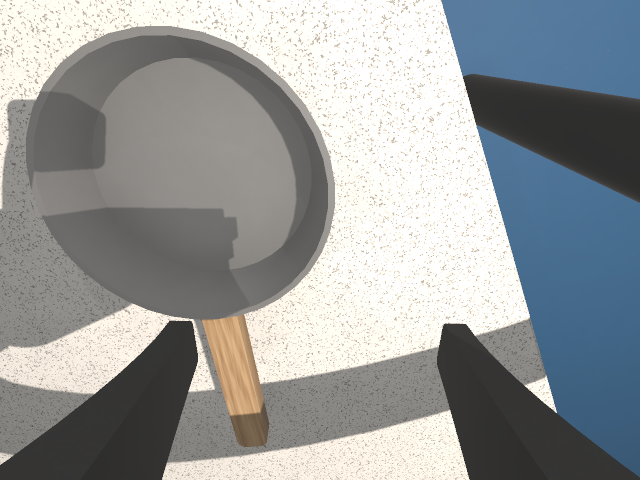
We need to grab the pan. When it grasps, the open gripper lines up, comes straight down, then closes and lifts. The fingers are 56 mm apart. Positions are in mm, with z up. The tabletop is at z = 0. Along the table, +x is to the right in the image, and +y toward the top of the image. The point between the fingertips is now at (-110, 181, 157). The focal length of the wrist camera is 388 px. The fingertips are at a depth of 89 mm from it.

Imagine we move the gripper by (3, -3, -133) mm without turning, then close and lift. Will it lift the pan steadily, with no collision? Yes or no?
No

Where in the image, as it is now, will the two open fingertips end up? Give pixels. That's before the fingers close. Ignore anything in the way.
(272, 179) and (376, 180)

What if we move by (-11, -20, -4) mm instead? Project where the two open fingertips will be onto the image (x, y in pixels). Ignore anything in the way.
(168, 387) and (382, 390)

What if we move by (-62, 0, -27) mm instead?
(8, 278) and (201, 280)

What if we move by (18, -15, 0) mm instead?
(277, 387) and (504, 389)

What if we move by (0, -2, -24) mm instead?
(220, 290) and (415, 292)

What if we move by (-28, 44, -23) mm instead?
(75, 123) and (317, 126)

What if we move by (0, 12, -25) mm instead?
(216, 245) and (420, 247)
